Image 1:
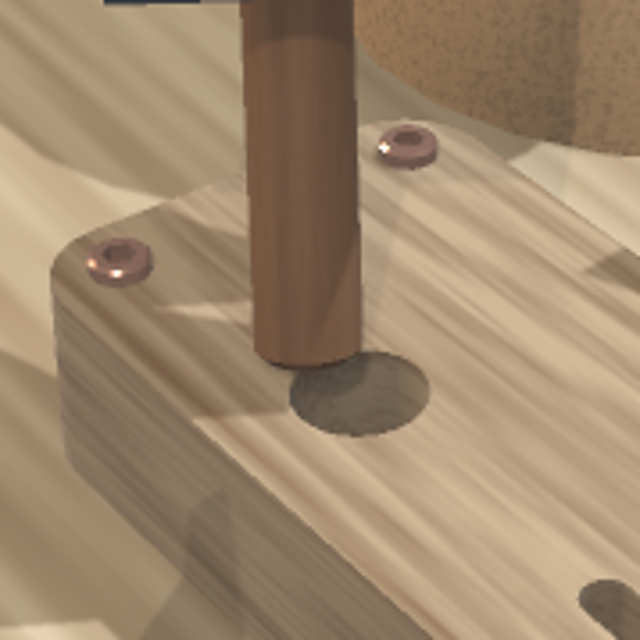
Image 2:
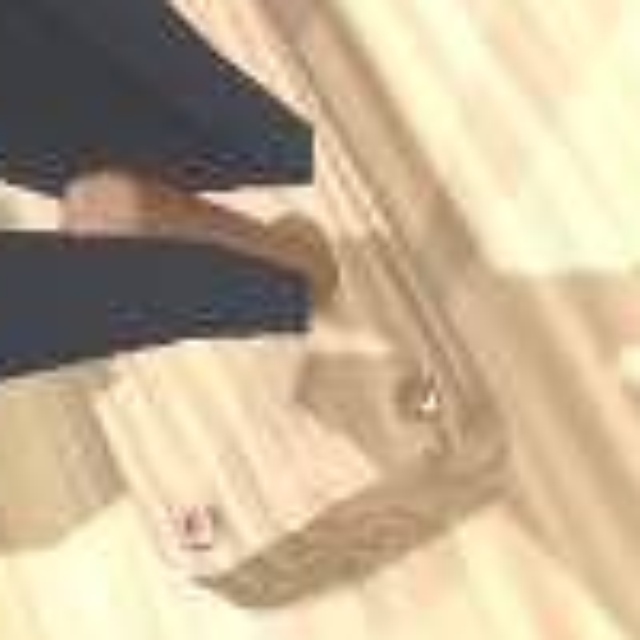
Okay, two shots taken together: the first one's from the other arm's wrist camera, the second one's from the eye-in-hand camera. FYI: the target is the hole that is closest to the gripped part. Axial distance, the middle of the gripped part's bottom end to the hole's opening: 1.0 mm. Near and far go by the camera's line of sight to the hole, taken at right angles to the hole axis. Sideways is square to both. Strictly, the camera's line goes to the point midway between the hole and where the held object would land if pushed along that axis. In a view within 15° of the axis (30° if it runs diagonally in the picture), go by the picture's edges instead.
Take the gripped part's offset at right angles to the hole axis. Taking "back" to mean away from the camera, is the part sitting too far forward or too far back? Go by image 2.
too far forward

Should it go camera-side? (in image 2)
No.

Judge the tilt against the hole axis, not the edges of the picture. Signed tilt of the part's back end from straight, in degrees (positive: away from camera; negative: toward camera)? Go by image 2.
-12°

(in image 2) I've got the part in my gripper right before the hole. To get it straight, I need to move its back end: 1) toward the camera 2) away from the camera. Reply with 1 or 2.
2

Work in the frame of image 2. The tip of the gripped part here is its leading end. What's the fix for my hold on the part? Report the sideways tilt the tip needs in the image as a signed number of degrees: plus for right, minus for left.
-11°

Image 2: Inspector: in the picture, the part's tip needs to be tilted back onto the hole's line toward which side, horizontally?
Left

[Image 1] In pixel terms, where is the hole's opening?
[359, 392]

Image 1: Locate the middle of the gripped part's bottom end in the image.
[309, 355]

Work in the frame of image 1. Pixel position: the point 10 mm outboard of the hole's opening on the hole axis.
[358, 277]

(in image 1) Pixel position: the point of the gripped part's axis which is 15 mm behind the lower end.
[302, 153]

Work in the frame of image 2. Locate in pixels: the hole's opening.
[286, 255]

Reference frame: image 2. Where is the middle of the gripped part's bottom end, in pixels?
[308, 277]

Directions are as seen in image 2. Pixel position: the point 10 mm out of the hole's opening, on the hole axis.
[248, 214]

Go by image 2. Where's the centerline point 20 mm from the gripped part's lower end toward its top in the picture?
[224, 250]

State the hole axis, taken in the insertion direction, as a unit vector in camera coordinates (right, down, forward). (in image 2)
[0.32, 0.28, 0.90]

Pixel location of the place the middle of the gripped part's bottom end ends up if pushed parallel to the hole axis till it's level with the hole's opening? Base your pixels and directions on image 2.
[311, 281]

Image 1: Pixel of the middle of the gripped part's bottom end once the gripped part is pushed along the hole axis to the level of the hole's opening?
[309, 366]

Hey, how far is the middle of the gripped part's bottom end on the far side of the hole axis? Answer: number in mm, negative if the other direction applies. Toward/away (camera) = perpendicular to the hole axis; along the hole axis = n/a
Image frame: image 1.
3

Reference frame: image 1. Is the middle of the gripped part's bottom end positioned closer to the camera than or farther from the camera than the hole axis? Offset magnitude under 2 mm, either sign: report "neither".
Farther
